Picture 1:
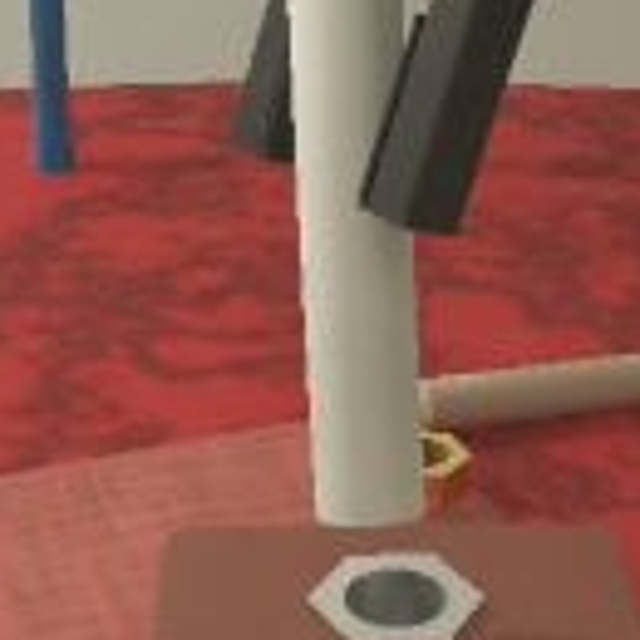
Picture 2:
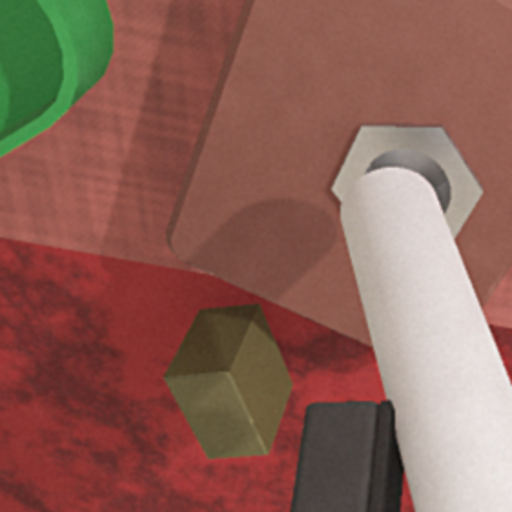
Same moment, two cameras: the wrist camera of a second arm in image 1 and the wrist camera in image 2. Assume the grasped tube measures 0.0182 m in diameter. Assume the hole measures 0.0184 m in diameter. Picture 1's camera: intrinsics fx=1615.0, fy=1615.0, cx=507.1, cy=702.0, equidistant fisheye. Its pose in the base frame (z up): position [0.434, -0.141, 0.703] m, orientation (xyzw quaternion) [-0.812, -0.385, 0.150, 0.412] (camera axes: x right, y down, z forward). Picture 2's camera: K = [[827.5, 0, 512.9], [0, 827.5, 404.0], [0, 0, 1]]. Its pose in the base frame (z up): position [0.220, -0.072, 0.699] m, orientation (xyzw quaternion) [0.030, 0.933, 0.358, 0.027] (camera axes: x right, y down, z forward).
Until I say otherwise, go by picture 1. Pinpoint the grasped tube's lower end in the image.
(371, 513)
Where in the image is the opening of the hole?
(395, 597)
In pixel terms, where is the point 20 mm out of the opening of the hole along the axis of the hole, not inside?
(399, 500)
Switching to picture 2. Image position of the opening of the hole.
(407, 190)
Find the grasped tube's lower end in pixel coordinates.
(389, 211)
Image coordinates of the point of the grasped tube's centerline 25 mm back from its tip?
(417, 295)
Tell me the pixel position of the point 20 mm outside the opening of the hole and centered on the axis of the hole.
(394, 240)
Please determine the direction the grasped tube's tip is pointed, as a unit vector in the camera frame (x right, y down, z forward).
[-0.28, -0.71, 0.64]
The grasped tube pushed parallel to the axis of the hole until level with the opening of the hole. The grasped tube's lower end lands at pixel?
(403, 163)
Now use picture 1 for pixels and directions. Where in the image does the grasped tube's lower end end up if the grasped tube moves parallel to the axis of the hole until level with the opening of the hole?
(368, 608)
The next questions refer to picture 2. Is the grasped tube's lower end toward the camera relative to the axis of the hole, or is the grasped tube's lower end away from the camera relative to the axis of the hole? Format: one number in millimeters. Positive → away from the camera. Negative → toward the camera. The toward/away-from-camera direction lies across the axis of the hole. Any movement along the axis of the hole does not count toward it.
-5.6
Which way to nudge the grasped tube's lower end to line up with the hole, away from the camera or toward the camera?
away
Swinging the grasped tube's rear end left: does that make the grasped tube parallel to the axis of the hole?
yes
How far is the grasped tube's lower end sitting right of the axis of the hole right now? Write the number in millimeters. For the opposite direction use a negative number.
-2.2
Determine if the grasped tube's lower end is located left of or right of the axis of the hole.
left
